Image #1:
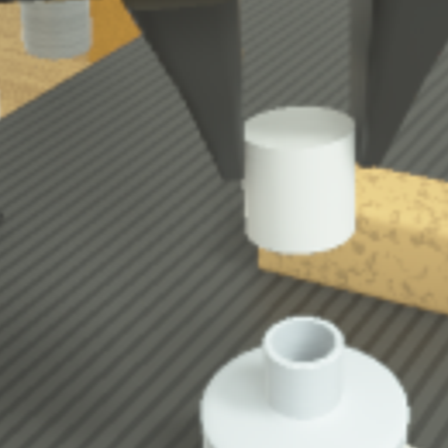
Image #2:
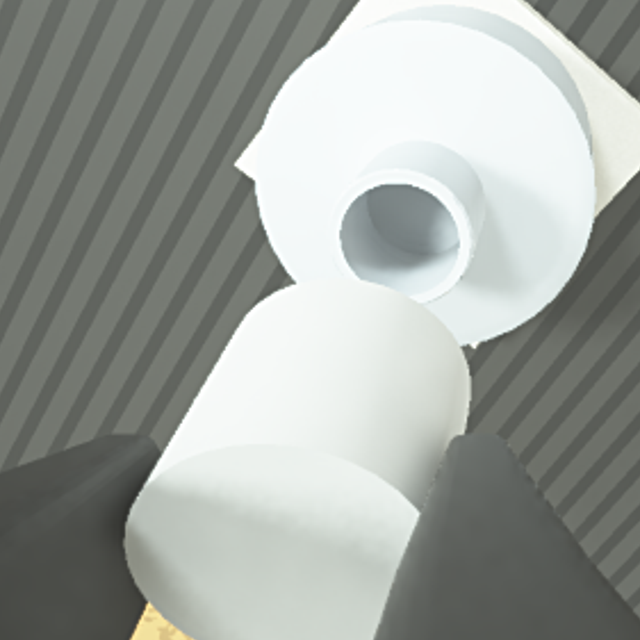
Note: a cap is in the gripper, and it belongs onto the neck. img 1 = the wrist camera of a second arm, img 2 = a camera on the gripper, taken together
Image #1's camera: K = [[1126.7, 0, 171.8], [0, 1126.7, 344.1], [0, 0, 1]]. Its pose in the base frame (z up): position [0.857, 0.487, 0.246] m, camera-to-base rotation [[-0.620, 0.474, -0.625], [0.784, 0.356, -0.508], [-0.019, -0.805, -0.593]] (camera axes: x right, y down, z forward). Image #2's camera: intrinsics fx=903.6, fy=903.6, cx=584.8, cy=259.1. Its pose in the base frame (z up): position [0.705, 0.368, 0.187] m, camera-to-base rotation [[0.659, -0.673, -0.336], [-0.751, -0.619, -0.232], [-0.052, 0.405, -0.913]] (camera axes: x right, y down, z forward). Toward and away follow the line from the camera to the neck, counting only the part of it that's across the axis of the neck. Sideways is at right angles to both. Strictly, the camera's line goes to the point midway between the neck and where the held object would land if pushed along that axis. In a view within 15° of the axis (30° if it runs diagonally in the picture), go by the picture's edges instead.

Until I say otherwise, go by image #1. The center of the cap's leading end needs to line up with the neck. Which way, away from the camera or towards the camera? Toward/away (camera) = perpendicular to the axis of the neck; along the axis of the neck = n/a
Towards
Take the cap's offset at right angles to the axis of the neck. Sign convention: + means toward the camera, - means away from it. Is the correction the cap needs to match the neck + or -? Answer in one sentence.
The correction is +.
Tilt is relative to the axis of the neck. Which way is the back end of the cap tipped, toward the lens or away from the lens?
Away from the lens
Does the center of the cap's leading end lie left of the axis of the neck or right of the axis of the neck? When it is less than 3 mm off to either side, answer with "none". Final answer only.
none
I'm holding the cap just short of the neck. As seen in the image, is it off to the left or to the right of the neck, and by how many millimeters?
To the left, 1 mm
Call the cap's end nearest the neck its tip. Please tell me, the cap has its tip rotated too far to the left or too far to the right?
Too far to the right.
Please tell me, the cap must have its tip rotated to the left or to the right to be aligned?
To the left.
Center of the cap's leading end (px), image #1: (300, 229)
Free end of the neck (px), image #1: (303, 341)
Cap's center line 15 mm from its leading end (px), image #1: (298, 175)
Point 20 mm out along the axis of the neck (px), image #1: (303, 282)
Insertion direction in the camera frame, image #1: [0.07, 0.76, 0.65]
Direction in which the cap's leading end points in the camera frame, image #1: [0.09, 0.84, 0.53]
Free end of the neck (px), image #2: (399, 240)
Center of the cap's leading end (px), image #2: (351, 380)
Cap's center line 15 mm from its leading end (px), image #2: (319, 468)
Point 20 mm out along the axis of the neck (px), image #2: (370, 291)
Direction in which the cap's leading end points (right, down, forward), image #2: [-0.02, -0.47, 0.88]
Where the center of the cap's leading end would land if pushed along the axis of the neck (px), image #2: (402, 278)
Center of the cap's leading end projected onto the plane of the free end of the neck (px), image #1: (300, 327)
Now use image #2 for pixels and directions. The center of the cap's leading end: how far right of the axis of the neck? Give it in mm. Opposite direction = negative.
3
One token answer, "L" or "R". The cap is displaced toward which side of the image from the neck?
R
